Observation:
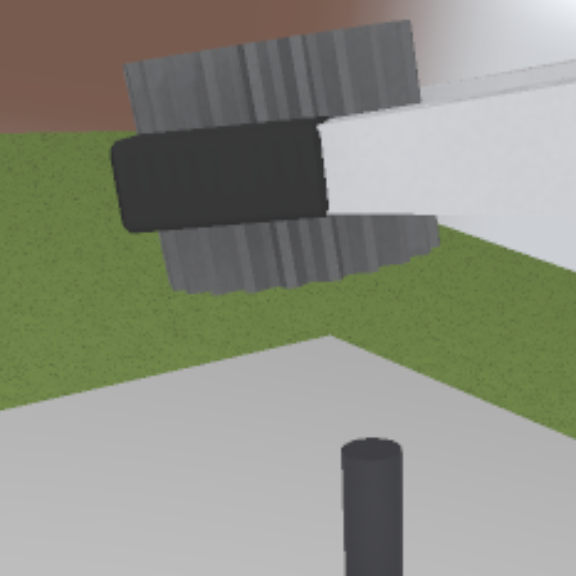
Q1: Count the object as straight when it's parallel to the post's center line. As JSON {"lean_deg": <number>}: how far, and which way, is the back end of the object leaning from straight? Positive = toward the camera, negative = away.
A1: {"lean_deg": -4.1}

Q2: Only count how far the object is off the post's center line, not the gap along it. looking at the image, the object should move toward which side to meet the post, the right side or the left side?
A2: the right side

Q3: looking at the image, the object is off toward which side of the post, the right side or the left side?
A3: the left side

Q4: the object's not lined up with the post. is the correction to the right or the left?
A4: to the right

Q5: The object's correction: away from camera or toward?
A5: Toward the camera.

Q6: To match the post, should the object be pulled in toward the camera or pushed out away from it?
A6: Pulled in

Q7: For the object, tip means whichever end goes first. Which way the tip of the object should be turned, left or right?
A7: It should be turned to the left.

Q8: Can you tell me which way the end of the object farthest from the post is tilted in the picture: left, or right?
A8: Left

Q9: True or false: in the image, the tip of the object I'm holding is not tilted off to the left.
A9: True
